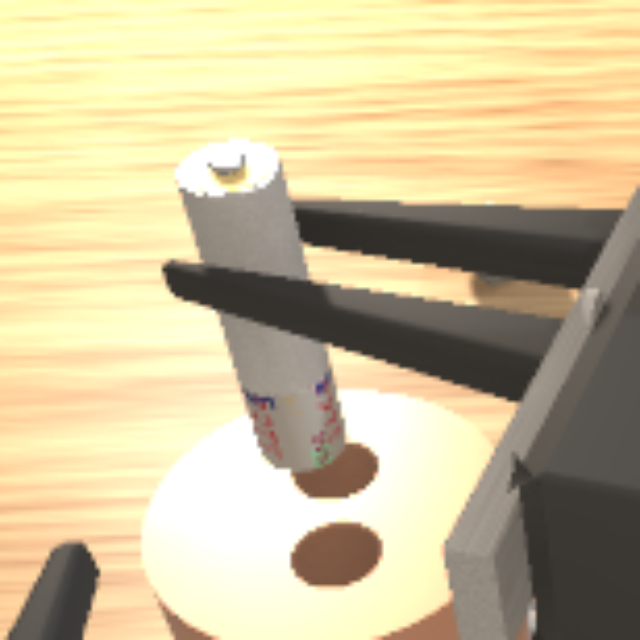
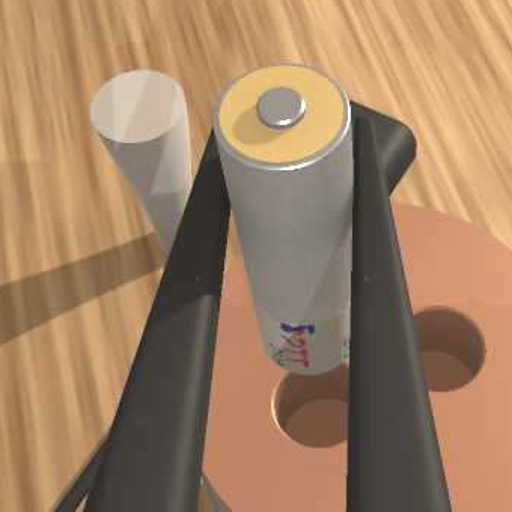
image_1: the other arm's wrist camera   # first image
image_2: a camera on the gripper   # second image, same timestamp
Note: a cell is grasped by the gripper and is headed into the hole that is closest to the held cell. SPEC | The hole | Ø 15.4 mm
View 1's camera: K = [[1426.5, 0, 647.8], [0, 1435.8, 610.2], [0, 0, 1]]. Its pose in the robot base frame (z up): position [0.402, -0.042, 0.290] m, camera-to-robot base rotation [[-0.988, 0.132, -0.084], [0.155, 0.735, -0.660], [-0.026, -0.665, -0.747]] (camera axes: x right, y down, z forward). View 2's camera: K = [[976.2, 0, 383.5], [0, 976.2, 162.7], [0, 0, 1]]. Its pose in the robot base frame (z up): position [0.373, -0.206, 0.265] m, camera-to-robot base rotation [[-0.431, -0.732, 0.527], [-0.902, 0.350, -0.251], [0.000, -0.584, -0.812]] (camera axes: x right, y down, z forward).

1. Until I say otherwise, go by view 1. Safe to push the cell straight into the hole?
Yes. It's lined up and straight, so push it straight in.
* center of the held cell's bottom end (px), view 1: (304, 443)
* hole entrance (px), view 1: (336, 554)
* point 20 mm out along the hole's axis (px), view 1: (313, 469)
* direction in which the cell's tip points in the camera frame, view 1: [0.03, 0.67, 0.75]
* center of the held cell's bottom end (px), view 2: (310, 329)
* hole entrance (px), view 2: (320, 401)
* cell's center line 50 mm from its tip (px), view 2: (281, 112)
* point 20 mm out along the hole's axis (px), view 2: (313, 349)
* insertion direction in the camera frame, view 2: [0.00, 0.58, 0.81]
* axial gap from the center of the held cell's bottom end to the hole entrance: 25.7 mm
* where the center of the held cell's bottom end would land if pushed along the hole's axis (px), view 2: (320, 398)
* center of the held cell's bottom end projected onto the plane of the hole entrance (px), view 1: (334, 553)
